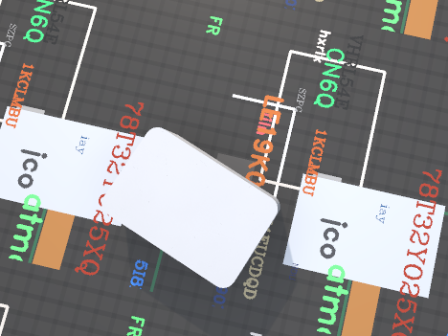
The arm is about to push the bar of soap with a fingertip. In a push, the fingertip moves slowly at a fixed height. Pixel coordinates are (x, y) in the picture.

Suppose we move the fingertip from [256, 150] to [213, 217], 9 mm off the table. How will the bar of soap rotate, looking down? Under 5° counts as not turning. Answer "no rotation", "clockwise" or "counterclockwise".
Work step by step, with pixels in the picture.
In the picture, it goes mostly down.
The center of mass is at [195, 204].
The push's line passes right of the center of mass.
Pushing down, right of the center of mass, turns it clockwise.
Answer: clockwise
